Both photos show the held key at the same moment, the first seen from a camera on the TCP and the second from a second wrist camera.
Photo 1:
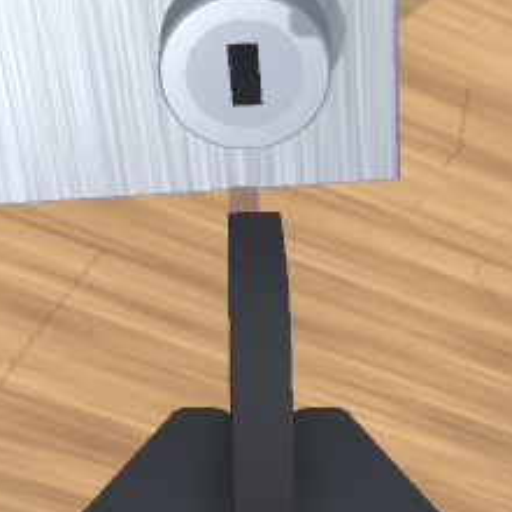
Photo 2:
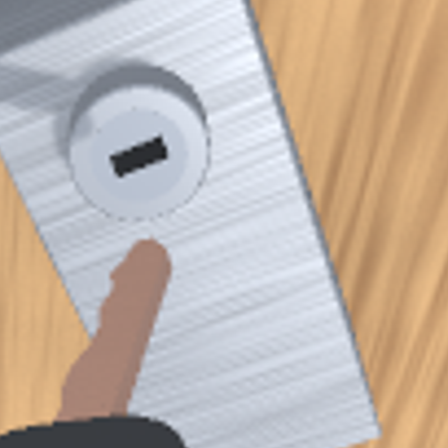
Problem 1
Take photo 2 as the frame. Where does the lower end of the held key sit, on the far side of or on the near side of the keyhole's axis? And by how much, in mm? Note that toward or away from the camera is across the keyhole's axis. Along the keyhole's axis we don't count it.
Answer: 0.1 mm to the near side
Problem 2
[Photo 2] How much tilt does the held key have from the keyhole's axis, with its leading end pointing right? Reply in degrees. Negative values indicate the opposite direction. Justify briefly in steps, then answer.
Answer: Leading end at (147,249)
30 mm back along its center line: (88,412)
If it were straight, that would be at (158,406)
The difference has a component of 70.1 px left
At about 9.97 px/mm, that's 70.1 / 9.97 = 7.0 mm
Its back end leans asin(7.0 / 30) = 13° that way, so its leading end points right
Answer: +13
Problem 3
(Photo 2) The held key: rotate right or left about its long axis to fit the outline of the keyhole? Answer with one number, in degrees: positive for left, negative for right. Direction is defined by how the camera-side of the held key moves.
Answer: +4
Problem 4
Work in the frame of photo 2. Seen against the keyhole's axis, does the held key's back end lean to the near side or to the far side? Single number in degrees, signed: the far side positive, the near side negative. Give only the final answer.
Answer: +1
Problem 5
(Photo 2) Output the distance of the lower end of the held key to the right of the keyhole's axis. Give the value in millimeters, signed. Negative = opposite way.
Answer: +0.2
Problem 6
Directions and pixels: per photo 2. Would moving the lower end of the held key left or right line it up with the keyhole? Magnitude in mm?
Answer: 0.2 mm left
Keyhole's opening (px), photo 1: (244,74)
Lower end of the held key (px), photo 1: (243,196)
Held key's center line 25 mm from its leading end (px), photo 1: (249,298)
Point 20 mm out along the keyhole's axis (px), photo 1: (243,176)
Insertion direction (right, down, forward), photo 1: [0.00, -0.69, 0.72]
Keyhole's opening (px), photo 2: (139,156)
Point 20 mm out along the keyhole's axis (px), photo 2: (144,235)
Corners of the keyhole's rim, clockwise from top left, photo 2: (108,156), (161,135), (169,157), (117,178)
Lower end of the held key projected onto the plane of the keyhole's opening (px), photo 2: (140,156)
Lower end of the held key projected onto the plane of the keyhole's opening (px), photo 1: (244,76)
